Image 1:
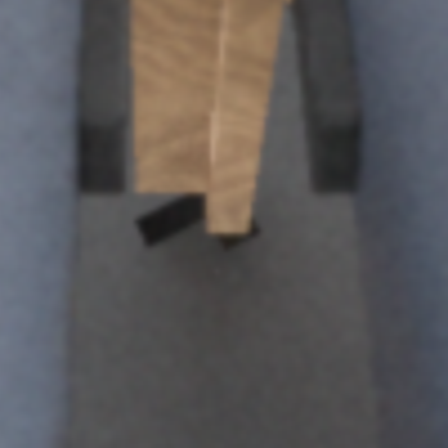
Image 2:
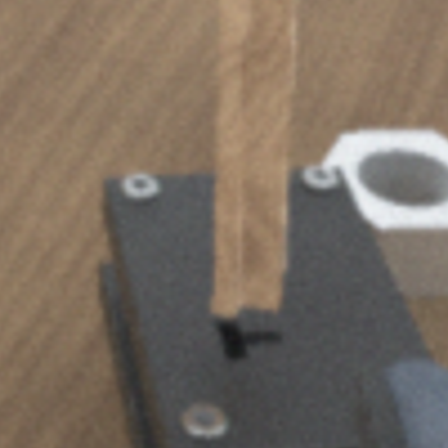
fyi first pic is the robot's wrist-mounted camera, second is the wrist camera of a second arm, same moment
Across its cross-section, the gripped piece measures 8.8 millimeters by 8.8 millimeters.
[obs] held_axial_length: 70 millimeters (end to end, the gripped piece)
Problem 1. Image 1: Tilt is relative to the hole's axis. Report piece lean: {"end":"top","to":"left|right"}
{"end":"top","to":"right"}

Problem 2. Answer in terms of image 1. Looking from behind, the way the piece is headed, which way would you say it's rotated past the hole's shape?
Clockwise.

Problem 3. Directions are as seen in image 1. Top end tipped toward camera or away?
toward

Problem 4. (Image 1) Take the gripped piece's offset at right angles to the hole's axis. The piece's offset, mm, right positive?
0.7 mm

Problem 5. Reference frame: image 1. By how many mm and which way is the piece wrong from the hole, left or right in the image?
0.7 mm right
